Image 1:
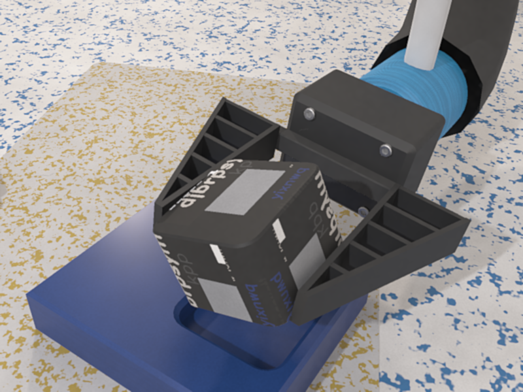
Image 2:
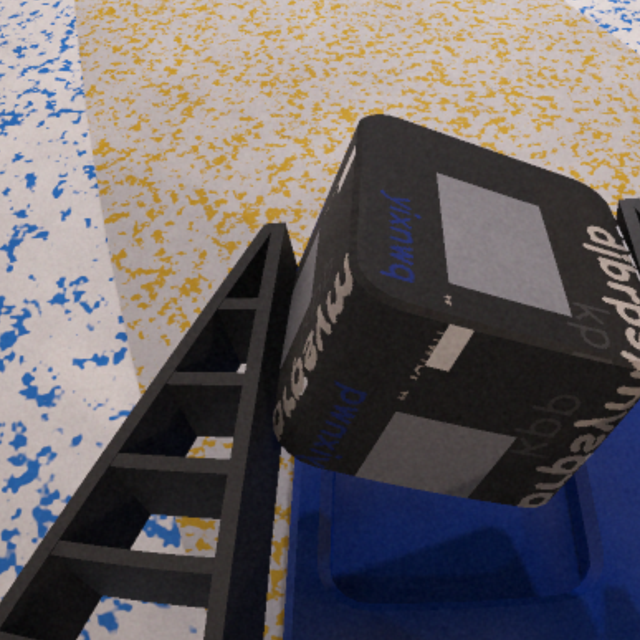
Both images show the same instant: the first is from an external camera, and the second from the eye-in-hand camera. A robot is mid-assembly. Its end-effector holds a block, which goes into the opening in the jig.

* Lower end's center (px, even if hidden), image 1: (266, 272)
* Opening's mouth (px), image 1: (254, 304)
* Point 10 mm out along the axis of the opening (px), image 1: (254, 285)
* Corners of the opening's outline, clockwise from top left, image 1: (171, 315), (239, 249), (332, 293), (272, 372)
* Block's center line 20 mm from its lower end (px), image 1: (247, 226)
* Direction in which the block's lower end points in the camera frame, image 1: [0.32, 0.82, 0.48]
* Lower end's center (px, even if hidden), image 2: (416, 379)
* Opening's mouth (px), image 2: (457, 484)
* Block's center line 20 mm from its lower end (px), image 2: (470, 291)
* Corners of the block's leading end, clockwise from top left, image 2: (299, 259), (516, 322), (554, 510), (272, 455)
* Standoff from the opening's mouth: 26 mm
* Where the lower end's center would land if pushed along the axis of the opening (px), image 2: (411, 459)
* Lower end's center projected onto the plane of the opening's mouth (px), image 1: (263, 322)
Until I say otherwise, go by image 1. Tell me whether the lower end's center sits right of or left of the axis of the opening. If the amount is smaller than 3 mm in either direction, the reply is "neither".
Right
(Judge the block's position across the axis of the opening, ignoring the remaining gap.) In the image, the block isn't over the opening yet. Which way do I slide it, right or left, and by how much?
Left, 4 mm
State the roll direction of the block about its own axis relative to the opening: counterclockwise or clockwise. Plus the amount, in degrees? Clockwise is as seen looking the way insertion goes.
1° clockwise
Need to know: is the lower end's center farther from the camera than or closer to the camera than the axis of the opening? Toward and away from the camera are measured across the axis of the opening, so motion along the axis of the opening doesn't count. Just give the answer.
Closer
